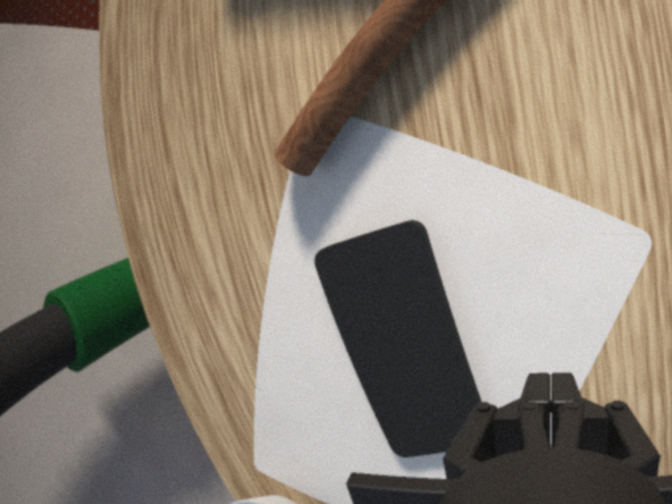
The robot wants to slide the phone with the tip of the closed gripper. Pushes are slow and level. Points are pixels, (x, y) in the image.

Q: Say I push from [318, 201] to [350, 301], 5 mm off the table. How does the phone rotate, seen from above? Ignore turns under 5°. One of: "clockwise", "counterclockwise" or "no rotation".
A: counterclockwise
